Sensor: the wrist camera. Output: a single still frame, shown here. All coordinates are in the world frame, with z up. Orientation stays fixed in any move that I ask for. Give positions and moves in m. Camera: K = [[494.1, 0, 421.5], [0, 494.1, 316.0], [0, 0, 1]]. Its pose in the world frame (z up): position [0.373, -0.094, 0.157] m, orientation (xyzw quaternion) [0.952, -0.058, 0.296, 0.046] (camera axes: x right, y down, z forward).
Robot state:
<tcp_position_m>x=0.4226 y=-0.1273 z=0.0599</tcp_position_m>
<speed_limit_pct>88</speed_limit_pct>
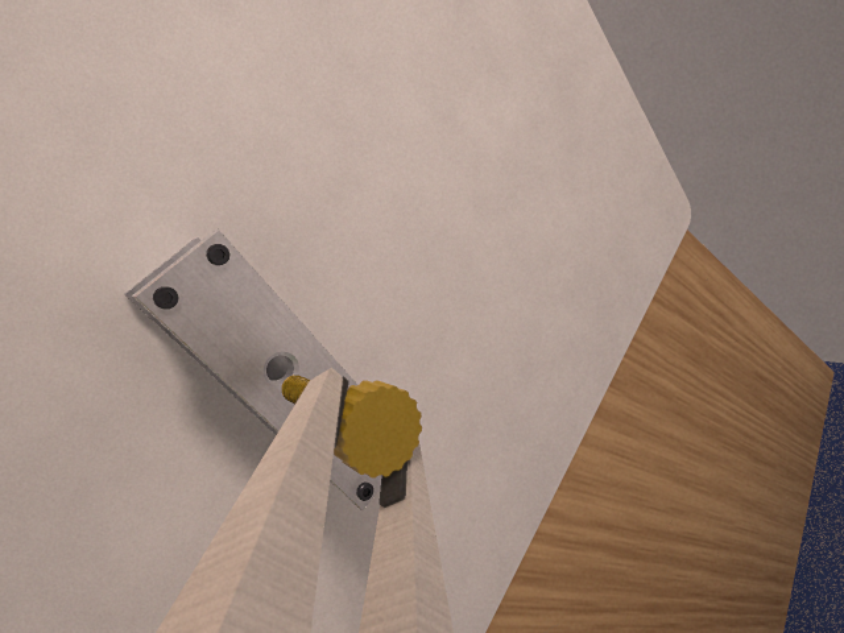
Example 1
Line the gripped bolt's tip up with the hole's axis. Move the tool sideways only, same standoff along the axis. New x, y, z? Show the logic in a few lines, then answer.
Now at x=0.4226 y=-0.1273 z=0.0599
Move by x=0.0026 y=0.0024 z=0.0000
x: 0.4226 + 0.0026 = 0.4252
y: -0.1273 + 0.0024 = -0.1249
z: 0.0599 + 0.0000 = 0.0599
So: x=0.4252 y=-0.1249 z=0.0599
